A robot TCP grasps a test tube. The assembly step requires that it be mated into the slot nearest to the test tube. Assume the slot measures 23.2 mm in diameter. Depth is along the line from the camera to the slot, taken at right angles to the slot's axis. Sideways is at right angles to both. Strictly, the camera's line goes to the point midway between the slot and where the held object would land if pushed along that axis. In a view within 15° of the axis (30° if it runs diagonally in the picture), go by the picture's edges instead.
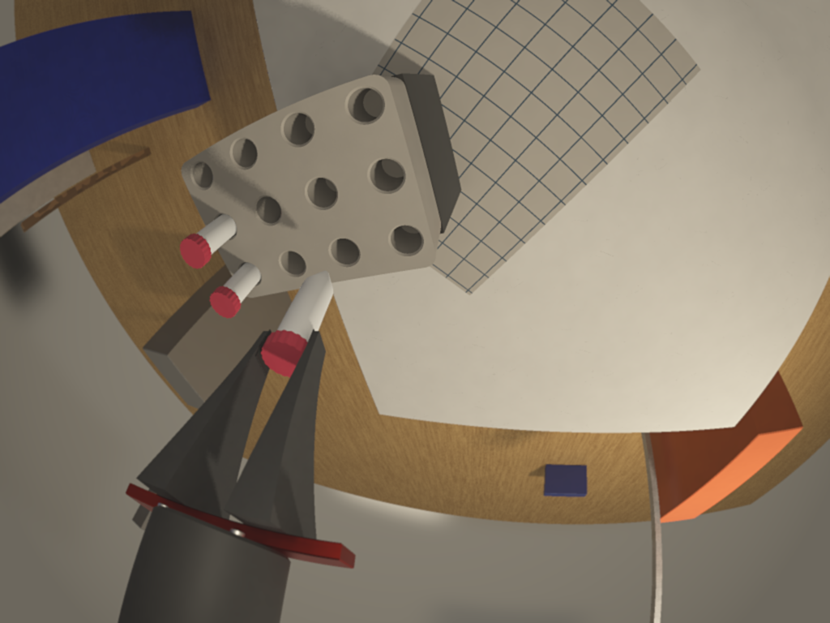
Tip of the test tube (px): (325, 273)
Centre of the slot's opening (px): (344, 252)
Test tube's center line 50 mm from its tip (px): (303, 318)
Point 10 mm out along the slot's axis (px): (340, 258)
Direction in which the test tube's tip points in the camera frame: [0.05, -0.61, 0.79]
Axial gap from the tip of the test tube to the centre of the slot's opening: 29.4 mm
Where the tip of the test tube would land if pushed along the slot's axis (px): (338, 253)

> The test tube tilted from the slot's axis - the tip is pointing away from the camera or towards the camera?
Away

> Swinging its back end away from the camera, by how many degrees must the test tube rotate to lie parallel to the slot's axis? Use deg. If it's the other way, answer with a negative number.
+3.7

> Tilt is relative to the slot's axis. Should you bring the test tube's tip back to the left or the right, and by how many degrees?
The right, 3.6°

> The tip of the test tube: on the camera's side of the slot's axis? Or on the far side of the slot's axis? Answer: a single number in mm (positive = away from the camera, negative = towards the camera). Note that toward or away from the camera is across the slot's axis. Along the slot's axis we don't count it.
+3.9

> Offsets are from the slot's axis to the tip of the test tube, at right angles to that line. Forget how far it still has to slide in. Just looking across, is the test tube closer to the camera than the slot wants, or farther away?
farther away
